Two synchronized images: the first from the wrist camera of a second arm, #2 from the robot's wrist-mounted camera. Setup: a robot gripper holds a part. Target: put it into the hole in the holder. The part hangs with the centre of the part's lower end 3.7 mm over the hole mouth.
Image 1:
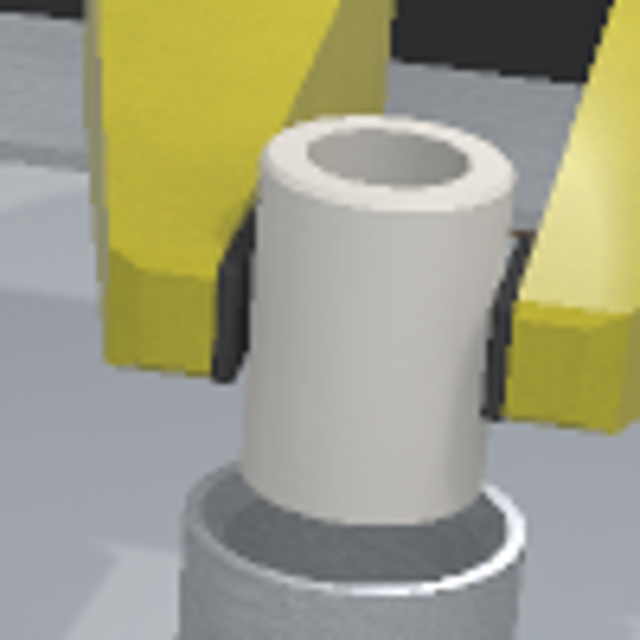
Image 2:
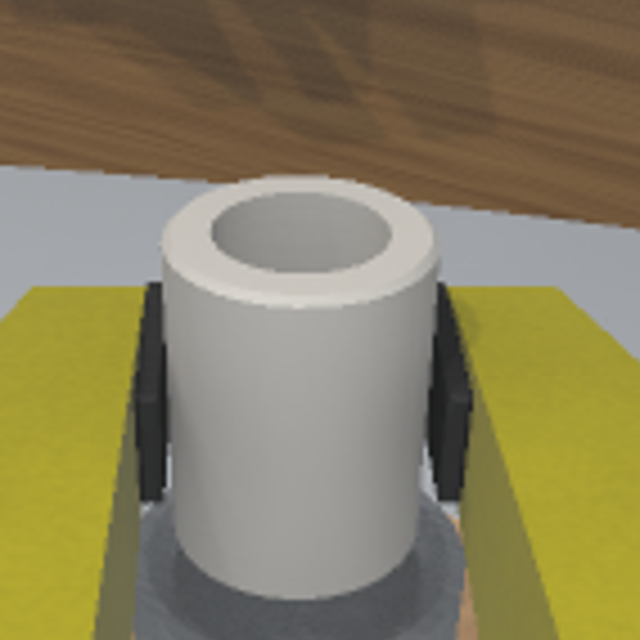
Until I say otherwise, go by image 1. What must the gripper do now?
It's lined up and straight, so slide it straight in.
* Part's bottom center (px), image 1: [361, 473]
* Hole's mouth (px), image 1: [355, 518]
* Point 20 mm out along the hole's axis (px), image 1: [374, 271]
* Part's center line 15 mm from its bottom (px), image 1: [377, 287]
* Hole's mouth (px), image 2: [297, 552]
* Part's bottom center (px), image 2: [295, 517]
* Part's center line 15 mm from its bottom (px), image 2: [298, 354]
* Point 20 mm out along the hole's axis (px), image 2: [303, 338]
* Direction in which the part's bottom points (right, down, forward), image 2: [-0.01, 0.81, 0.59]
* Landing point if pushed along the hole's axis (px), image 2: [294, 553]
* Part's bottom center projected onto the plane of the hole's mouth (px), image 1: [358, 517]
